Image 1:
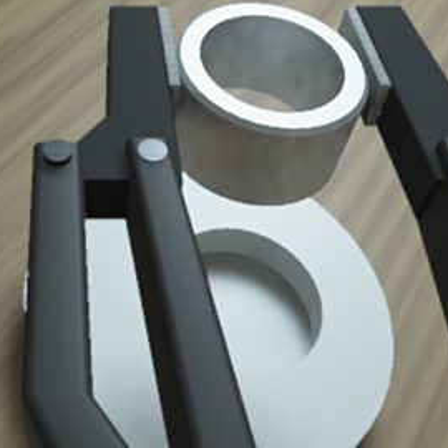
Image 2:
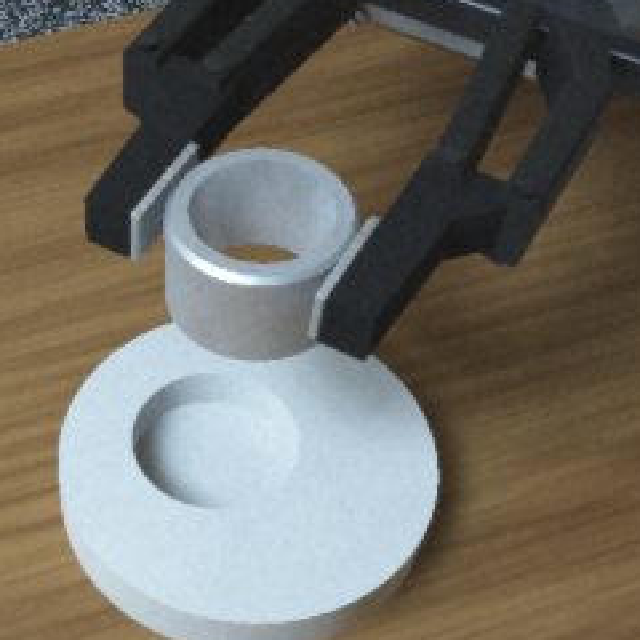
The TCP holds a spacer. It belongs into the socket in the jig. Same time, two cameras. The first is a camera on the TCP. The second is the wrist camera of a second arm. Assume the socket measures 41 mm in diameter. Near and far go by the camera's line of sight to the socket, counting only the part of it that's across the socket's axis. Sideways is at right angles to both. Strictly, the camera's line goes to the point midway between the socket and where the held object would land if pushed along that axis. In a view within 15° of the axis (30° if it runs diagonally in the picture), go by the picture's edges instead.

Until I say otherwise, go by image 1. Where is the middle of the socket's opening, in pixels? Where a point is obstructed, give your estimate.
(239, 295)
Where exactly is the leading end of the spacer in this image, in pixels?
(248, 135)
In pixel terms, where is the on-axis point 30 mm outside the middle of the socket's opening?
(261, 227)
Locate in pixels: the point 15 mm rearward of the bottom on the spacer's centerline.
(264, 83)
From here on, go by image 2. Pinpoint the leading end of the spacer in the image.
(255, 292)
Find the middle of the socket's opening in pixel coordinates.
(215, 438)
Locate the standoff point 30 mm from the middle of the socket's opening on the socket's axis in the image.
(223, 357)
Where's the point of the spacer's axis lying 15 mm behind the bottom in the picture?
(259, 235)
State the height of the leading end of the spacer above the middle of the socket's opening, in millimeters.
57.6
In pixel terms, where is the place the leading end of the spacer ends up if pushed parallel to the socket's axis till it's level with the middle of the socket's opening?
(234, 461)
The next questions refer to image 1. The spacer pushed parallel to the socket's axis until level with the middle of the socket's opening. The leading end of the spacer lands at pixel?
(209, 283)
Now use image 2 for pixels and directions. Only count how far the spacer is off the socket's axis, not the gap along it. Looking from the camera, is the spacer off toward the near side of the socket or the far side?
Near side
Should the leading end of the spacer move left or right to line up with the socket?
Left
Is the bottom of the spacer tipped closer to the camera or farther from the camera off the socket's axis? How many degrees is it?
1 deg closer
